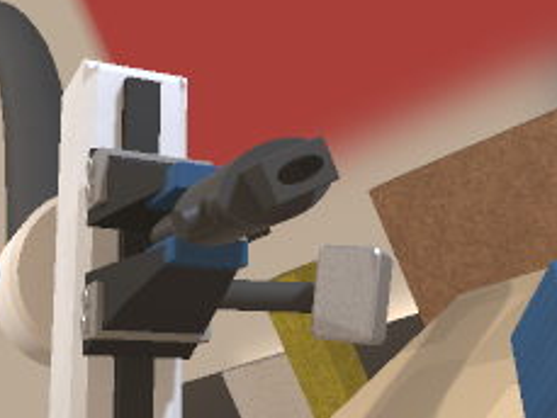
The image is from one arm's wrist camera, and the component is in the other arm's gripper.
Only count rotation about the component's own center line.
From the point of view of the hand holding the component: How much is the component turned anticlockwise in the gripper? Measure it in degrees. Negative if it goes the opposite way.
-27
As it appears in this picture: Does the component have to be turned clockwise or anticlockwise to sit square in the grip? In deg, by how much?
Clockwise, 27 degrees
